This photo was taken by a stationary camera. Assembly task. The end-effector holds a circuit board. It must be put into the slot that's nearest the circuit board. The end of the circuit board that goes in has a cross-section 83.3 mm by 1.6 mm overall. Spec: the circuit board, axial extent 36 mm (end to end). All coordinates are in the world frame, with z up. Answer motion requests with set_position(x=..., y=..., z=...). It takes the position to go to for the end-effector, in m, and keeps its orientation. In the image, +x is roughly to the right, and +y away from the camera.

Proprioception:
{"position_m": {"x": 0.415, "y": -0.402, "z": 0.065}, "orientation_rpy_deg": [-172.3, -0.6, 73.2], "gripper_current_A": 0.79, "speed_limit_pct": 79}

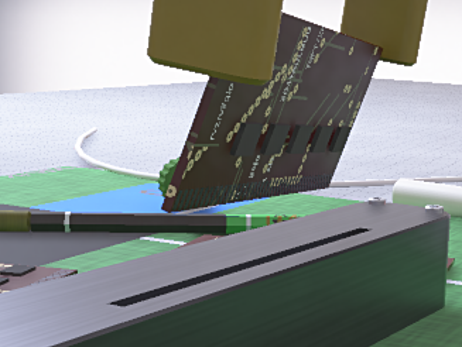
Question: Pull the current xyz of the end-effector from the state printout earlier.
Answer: {"x": 0.415, "y": -0.402, "z": 0.065}
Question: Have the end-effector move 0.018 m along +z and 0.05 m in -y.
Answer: set_position(x=0.415, y=-0.452, z=0.083)
